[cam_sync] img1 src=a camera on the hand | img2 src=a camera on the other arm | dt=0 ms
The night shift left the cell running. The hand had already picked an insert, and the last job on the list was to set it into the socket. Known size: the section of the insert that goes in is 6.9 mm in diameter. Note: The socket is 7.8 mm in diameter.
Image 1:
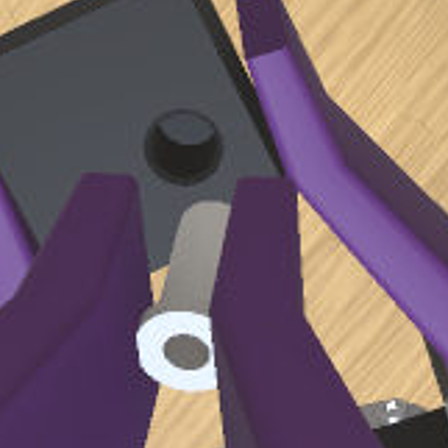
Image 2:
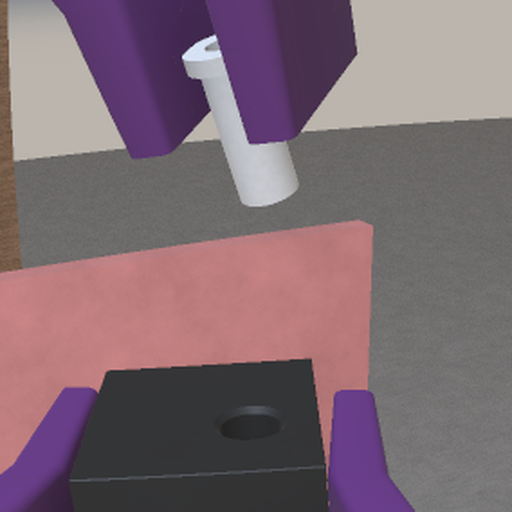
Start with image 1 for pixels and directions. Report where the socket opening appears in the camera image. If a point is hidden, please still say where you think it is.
(183, 147)

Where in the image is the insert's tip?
(214, 230)

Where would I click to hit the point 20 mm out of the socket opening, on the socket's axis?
(174, 203)

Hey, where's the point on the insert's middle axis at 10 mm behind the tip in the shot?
(199, 293)

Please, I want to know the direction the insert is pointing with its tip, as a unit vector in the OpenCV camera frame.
[0.01, -0.48, 0.88]

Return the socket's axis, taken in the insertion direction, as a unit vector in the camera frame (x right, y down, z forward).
[-0.12, -0.21, 0.97]

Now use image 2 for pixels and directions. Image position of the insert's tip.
(269, 191)

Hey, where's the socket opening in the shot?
(250, 422)

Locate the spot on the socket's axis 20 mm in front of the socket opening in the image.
(238, 271)

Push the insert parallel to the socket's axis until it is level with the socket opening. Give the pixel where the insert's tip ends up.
(284, 425)

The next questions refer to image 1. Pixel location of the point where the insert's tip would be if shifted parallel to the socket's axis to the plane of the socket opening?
(221, 142)

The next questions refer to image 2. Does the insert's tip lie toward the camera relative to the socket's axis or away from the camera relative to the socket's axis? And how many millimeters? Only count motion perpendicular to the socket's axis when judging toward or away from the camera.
Toward, 1.5 mm

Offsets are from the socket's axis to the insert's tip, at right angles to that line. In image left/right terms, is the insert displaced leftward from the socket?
No

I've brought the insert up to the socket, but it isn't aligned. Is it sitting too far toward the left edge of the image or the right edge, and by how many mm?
The right edge, 4.2 mm

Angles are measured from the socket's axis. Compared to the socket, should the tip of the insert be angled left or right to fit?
Left.

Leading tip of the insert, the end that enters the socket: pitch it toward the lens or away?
Toward the lens

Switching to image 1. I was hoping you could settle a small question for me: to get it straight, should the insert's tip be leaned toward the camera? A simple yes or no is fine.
No

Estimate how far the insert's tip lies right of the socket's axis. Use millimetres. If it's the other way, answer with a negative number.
4.3

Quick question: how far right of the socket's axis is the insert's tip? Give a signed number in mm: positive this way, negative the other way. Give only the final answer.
4.3

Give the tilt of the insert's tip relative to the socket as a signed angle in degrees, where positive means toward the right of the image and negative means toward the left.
+5°

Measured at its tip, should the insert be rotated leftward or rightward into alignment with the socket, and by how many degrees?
Leftward, 5°
